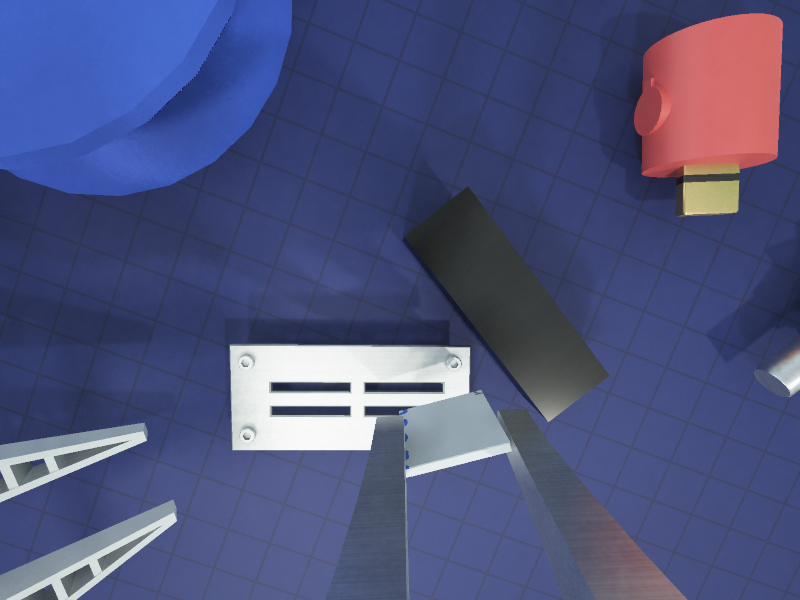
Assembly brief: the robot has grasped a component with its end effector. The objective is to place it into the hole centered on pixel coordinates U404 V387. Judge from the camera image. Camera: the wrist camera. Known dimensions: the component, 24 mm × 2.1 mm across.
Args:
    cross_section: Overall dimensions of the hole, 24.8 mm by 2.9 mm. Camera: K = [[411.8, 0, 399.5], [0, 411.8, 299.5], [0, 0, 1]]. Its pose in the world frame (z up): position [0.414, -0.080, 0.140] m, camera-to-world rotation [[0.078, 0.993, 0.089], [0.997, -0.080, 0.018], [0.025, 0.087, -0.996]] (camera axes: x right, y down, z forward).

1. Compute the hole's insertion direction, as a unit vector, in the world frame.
[0.00, 0.00, -1.00]
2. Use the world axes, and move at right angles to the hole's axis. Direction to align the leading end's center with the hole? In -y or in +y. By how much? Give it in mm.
-y, 10 mm
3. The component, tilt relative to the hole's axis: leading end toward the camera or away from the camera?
toward
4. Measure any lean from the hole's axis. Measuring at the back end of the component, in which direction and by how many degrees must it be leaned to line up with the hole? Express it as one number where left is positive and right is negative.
-2°
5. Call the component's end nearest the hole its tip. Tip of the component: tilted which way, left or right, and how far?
2° to the right
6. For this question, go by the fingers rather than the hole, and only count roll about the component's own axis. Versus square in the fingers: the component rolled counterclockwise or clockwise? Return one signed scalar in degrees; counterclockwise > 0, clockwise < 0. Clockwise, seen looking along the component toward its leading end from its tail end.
+12
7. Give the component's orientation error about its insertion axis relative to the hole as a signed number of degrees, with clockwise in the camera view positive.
-16°
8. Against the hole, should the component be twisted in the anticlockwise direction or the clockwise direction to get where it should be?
clockwise
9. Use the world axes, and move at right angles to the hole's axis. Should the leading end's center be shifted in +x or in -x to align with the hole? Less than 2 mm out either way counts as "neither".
neither
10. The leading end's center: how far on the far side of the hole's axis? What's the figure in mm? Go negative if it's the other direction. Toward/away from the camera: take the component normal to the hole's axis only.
+3
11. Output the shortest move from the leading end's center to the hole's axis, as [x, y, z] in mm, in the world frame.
[-1.3, -9.8, 0.0]
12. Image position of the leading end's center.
[440, 403]
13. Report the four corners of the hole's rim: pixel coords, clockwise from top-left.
[365, 383], [443, 383], [443, 392], [365, 392]
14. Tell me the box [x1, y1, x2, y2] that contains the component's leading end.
[399, 389, 482, 417]
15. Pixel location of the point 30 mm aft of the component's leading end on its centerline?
[453, 456]
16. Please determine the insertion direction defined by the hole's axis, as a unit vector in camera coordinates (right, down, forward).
[-0.03, -0.09, 1.00]
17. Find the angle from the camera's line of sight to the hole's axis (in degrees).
17°
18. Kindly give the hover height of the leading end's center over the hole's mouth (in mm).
14 mm
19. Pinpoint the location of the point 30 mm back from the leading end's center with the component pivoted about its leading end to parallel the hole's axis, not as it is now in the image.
[458, 451]
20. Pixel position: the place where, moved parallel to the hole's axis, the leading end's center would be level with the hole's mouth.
[435, 389]
